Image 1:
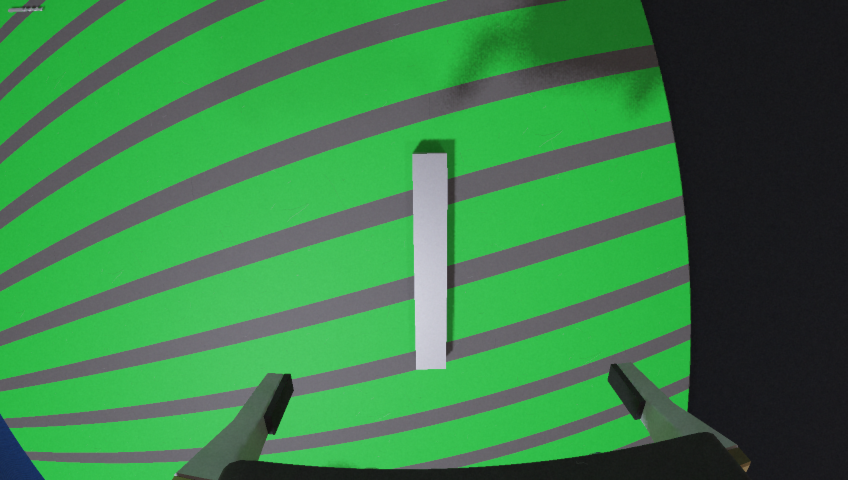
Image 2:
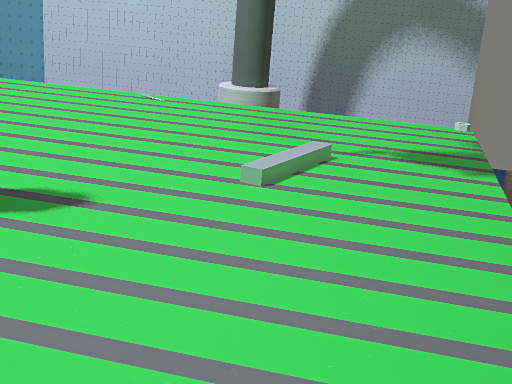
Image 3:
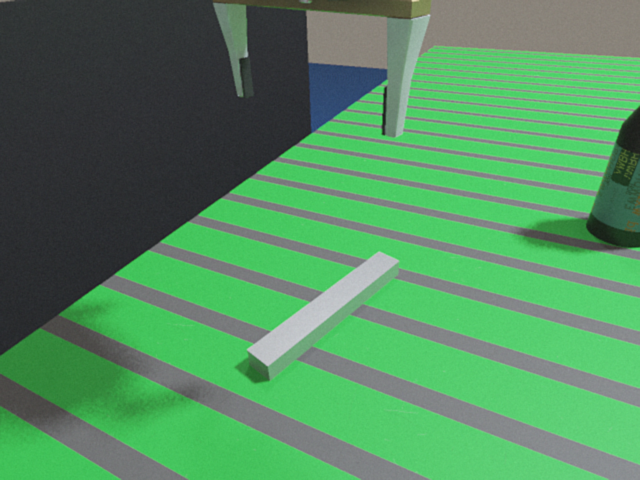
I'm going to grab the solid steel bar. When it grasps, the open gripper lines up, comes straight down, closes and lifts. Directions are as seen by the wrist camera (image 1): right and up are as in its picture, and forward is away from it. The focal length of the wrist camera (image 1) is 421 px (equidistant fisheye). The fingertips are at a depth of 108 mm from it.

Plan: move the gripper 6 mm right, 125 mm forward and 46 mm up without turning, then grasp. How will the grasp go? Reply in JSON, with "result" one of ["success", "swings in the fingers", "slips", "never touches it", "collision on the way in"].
{"result": "success"}

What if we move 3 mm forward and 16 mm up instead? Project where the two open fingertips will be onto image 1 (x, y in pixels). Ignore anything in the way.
(293, 323) and (607, 315)

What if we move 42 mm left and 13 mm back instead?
(143, 380) and (471, 398)

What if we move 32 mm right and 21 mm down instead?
(409, 454) and (686, 422)

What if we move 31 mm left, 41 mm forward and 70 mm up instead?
(248, 158) and (484, 152)

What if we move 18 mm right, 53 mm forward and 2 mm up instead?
(376, 335) and (594, 327)

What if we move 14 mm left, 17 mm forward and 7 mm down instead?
(270, 381) and (545, 379)

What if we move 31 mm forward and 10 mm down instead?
(320, 379) and (571, 372)
